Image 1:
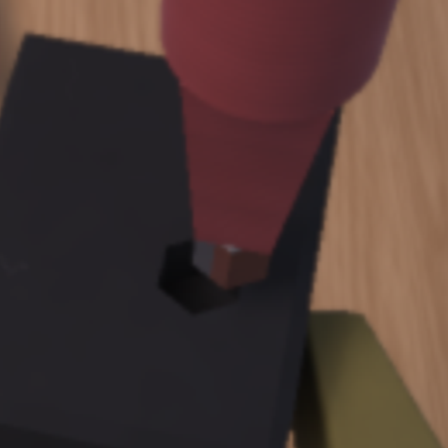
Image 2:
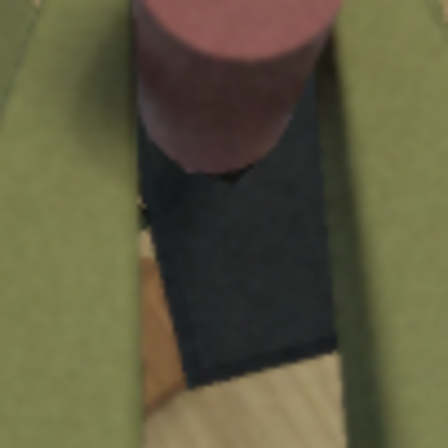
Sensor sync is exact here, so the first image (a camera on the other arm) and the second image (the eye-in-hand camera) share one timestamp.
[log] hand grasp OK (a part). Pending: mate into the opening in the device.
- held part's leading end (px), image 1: [232, 254]
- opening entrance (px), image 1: [201, 274]
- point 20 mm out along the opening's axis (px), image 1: [223, 105]
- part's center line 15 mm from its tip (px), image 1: [254, 126]
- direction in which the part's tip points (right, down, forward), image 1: [0.03, 0.48, 0.87]
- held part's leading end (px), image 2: [204, 145]
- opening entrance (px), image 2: [224, 148]
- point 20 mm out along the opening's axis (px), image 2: [235, 107]
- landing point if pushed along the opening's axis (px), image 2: [203, 151]
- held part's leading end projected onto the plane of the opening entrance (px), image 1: [227, 281]
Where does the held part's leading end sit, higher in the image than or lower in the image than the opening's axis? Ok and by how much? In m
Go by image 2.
0.0003 m lower
